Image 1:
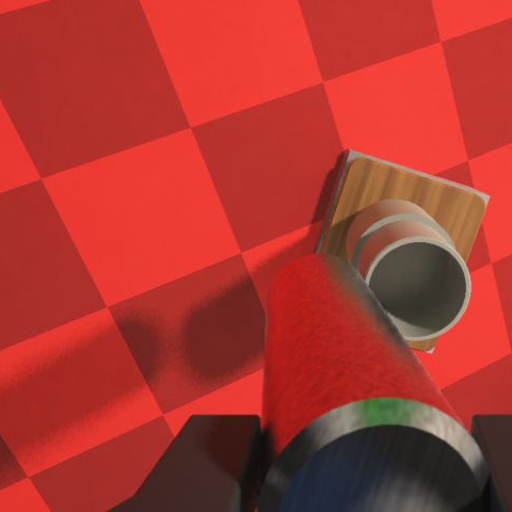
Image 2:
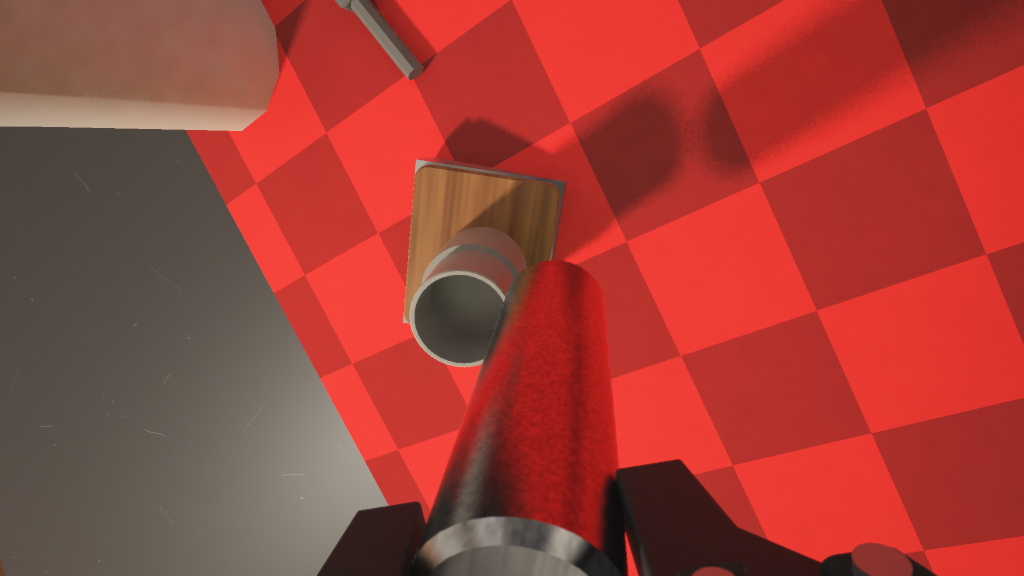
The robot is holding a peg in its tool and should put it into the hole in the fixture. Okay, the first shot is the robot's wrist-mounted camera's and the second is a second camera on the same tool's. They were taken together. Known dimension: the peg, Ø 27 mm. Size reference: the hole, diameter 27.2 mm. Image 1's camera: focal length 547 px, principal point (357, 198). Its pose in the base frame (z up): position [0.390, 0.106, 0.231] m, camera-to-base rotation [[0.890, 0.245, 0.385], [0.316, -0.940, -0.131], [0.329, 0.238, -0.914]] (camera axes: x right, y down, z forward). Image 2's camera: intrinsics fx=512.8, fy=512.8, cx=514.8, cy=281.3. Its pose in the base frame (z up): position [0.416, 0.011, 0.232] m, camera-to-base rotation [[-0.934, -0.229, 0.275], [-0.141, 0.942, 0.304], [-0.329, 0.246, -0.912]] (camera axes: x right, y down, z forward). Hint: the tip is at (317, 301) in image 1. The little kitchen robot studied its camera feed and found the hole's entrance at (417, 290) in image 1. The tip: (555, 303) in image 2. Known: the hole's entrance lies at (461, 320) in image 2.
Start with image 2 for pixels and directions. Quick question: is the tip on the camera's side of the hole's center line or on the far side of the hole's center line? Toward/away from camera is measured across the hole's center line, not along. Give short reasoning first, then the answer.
Image 2: tip at (555, 303), hole at (461, 320)
Image 1: tip at (317, 301), hole at (417, 290)
Let g be the gap along the axis, d the offset away from image 2's camera, and s the offset to the right in image 2
s ≈ 24.9 mm
In image 2 it looks -14.1 mm out along the axis: 0.4 g + 0.9 d - 0.19 s = -14.1
In image 1 it looks -9.9 mm out along the axis: 0.37 g - 0.6 d - 0.71 s = -9.9
Solving: g = 2.4 mm, d = -11.5 mm
Answer: Camera's side
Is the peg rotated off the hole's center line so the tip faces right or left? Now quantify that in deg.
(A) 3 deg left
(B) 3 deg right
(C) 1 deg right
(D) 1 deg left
B
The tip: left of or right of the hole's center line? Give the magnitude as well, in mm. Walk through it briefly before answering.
Tip at (555, 303), hole at (461, 320)
Gap along the axis ≈ 2.6 mm
Pushed straight in, it lands at (554, 300)
Its miss has a component of 87.7 px right
Scale that way ≈ 3.53 px/mm
Offset = 87.7 / 3.53 = 24.8 mm
Answer: 24.8 mm right
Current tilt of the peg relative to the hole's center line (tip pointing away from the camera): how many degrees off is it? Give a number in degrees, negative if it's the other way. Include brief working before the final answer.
Tip at (555, 303)
50 mm back along its center line: (540, 415)
If it were straight, that would be at (559, 396)
The difference has a component of 23.0 px away from the camera
At about 4.81 px/mm, that's 23.0 / 4.81 = 4.8 mm
Its tail end leans asin(4.8 / 50) = 6° that way, so its tip points towards the camera
Answer: -6
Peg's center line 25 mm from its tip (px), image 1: (326, 332)
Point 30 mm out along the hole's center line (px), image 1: (441, 334)
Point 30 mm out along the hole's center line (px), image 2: (440, 368)
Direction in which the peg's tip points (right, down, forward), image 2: [0.12, -0.38, 0.92]
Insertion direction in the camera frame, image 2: [0.06, -0.30, 0.95]
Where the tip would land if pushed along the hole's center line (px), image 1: (317, 298)
